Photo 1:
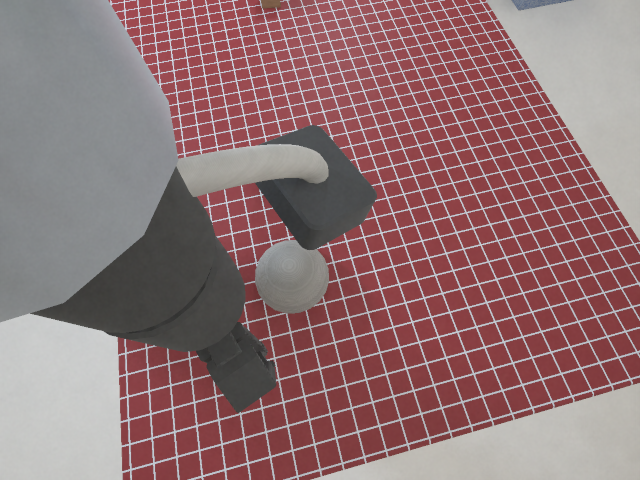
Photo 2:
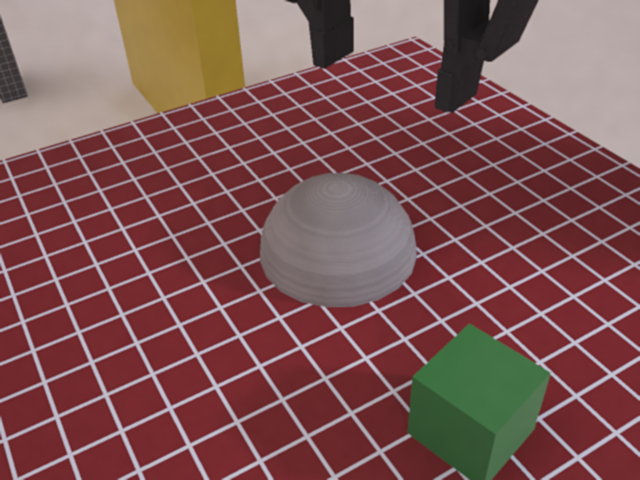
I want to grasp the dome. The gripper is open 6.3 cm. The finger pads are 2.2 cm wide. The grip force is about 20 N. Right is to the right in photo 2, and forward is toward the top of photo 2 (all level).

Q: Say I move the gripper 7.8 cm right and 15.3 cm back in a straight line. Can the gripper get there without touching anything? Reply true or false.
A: true
